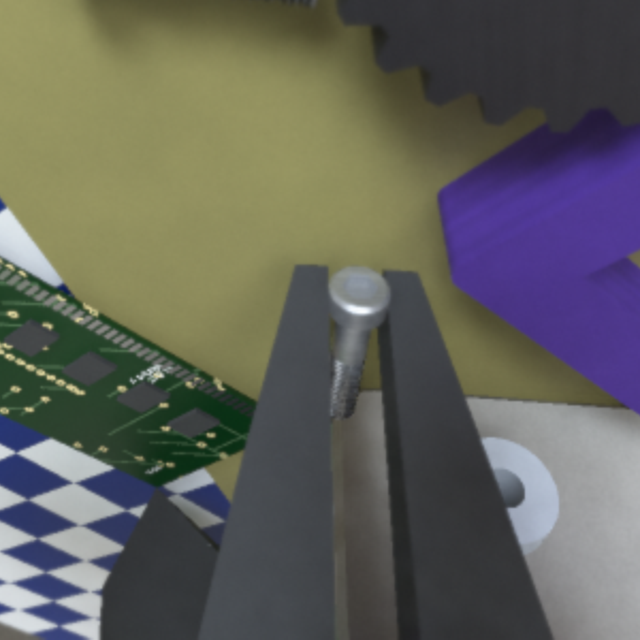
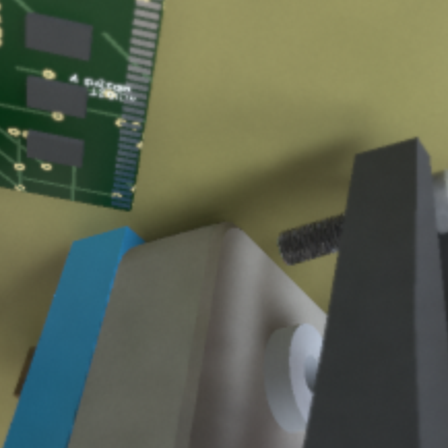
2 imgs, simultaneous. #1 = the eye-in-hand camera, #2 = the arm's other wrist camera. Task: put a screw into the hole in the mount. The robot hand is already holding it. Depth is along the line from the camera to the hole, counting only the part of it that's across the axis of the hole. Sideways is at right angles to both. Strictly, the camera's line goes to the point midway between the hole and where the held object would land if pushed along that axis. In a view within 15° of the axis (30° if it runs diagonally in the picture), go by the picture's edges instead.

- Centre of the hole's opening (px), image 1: (504, 487)
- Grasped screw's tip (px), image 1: (338, 405)
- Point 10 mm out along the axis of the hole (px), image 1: (519, 461)
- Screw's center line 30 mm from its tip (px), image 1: (358, 293)
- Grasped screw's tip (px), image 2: (285, 248)
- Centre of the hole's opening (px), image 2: (312, 374)
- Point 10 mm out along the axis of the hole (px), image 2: (359, 365)
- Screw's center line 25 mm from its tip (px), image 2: (420, 208)
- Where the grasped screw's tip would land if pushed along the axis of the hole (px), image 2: (235, 261)
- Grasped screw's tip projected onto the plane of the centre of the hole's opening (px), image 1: (333, 434)

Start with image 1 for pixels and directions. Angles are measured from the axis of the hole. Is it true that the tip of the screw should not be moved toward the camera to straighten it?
Yes

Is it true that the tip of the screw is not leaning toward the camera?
No

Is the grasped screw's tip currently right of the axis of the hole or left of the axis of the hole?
Left

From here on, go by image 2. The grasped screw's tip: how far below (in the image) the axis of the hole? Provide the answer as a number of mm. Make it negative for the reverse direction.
-22

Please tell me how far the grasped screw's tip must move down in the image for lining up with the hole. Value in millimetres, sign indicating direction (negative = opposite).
22
